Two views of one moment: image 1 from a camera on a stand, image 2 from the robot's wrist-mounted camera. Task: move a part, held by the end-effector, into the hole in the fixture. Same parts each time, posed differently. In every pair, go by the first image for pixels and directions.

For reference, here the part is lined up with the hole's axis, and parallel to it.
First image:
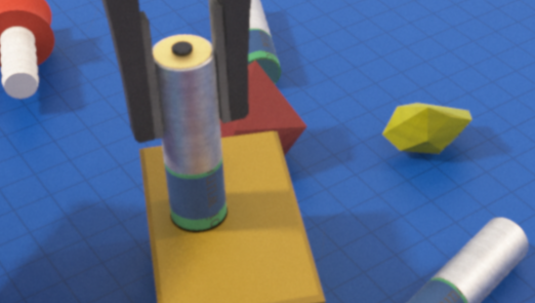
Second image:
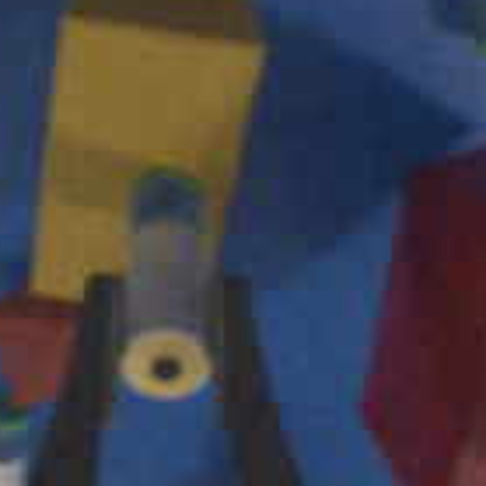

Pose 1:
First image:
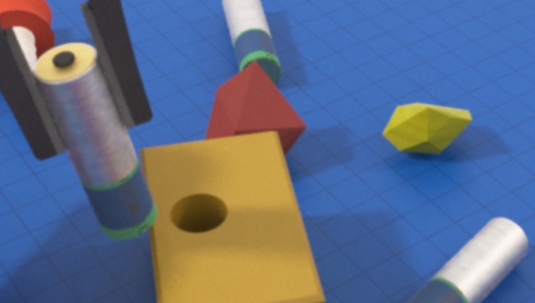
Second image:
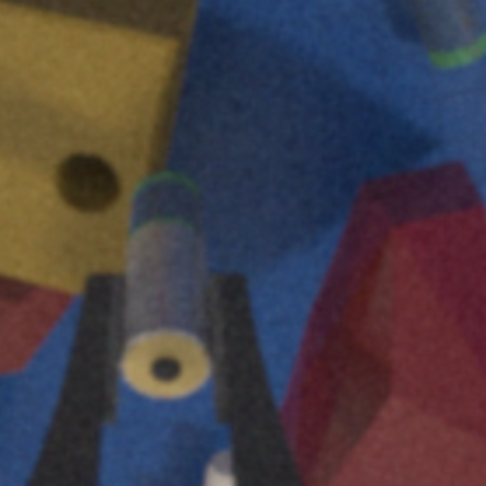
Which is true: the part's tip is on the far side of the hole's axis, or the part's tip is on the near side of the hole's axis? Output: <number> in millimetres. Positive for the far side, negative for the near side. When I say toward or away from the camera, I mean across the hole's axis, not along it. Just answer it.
-2.9

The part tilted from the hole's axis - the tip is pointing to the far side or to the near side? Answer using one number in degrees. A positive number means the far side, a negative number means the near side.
0

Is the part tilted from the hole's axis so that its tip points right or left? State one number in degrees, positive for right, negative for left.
9

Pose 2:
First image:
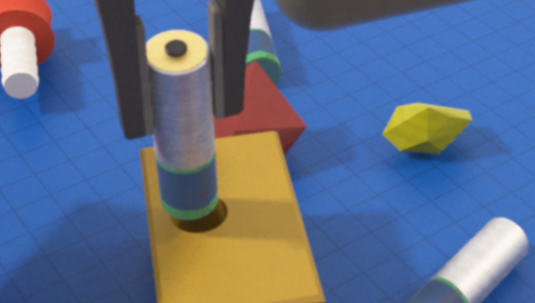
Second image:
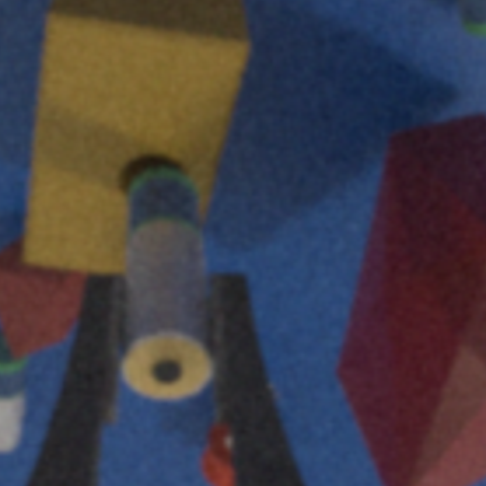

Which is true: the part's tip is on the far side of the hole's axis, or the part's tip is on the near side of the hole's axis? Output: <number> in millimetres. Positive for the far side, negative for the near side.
-1.8

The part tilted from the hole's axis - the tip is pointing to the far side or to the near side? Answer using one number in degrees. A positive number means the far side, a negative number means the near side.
8

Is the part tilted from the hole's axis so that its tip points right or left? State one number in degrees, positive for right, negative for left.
-1
